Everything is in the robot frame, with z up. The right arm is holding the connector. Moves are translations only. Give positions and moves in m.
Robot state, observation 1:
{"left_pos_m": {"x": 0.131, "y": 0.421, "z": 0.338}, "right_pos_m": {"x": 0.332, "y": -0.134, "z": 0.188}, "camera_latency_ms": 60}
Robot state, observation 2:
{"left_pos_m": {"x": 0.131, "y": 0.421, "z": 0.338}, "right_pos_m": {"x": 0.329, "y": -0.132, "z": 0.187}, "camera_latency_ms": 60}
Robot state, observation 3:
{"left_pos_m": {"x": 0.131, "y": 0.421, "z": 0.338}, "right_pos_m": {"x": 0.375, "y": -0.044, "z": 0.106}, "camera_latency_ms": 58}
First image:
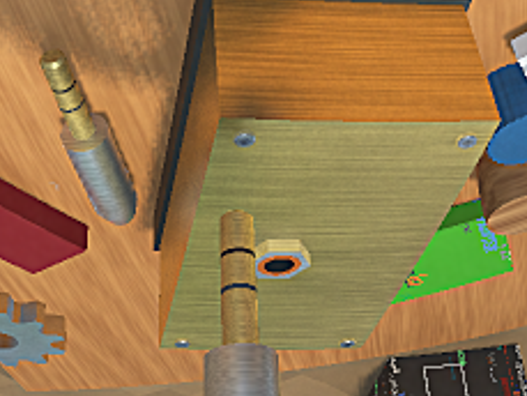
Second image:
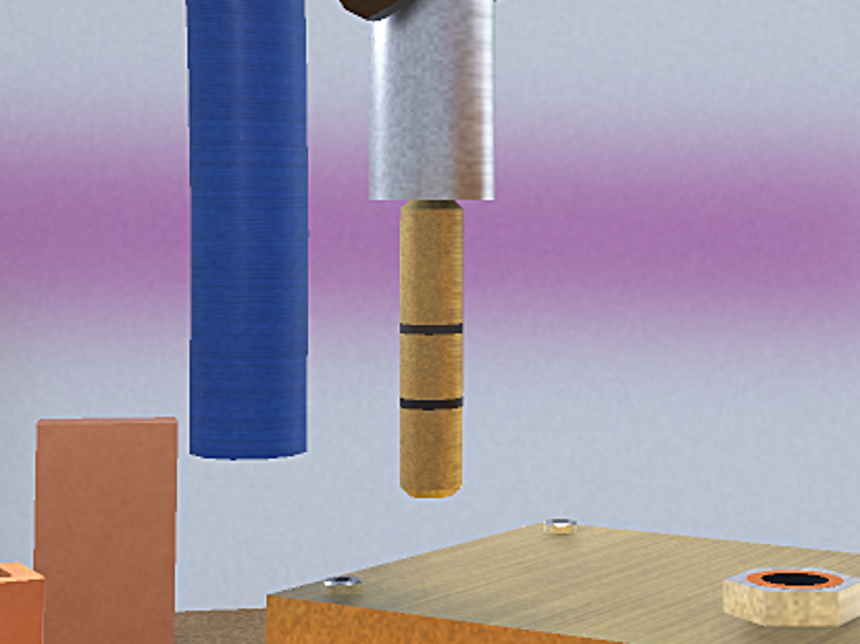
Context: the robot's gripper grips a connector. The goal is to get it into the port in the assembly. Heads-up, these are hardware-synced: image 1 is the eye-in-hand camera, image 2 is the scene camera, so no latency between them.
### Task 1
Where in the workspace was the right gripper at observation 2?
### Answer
{"x": 0.329, "y": -0.132, "z": 0.187}

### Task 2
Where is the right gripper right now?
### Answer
{"x": 0.375, "y": -0.044, "z": 0.106}
